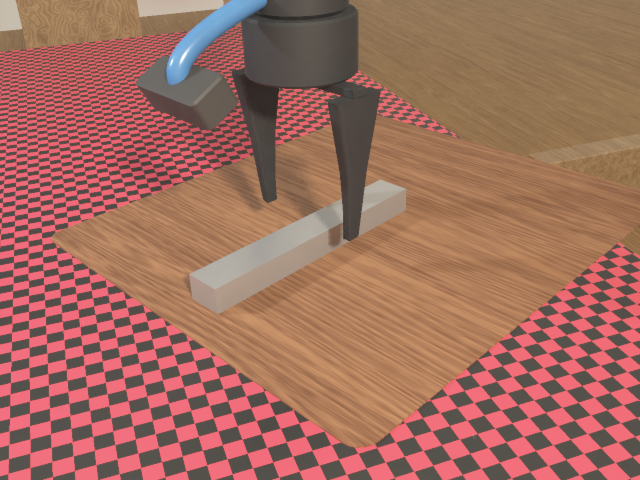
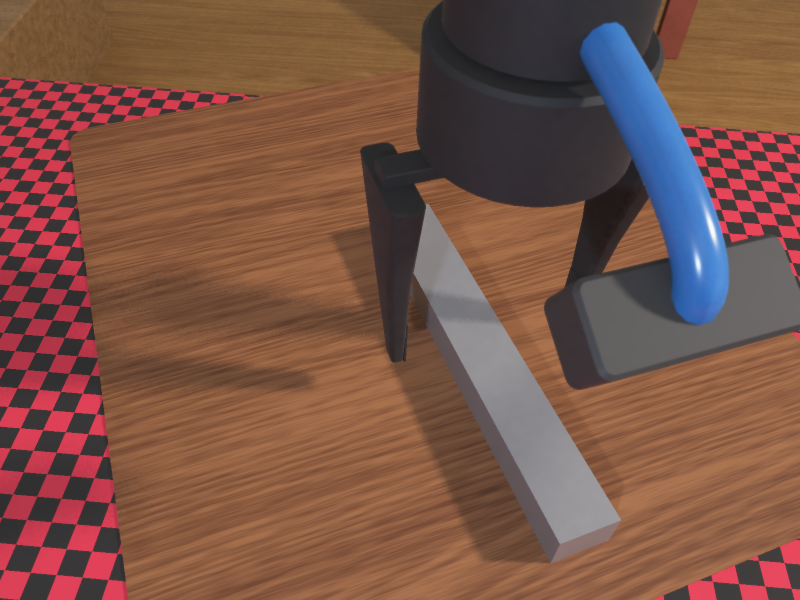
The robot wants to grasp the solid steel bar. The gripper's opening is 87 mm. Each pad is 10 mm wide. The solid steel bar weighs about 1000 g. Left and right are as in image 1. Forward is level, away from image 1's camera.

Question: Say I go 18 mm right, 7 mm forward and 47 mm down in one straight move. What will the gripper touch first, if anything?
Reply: The table
